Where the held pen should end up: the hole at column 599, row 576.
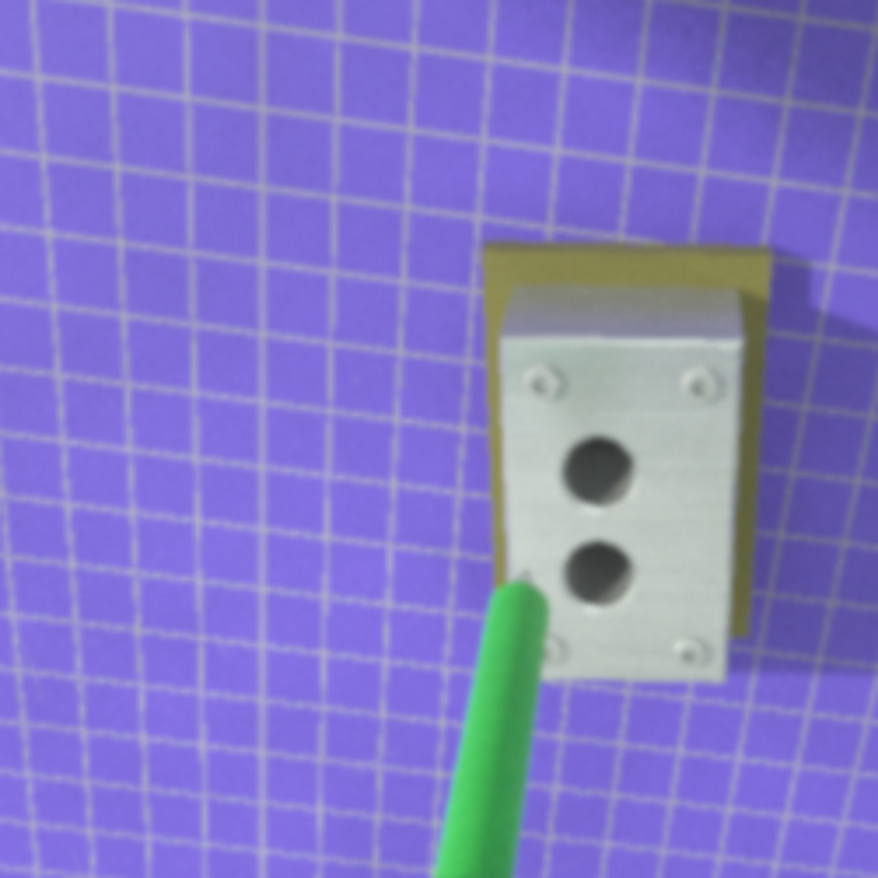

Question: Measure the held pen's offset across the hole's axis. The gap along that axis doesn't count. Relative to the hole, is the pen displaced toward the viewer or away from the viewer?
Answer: Toward the viewer

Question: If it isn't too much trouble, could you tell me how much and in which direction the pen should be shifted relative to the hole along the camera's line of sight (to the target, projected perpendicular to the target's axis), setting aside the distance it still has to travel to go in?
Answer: 11 mm away from the camera

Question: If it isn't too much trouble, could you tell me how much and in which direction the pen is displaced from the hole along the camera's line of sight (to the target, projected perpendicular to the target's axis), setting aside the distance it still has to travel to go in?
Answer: 11 mm toward the camera

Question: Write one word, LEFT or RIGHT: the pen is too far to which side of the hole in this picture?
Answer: LEFT

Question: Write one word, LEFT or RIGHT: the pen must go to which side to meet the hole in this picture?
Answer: RIGHT

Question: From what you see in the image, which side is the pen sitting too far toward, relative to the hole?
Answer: The left
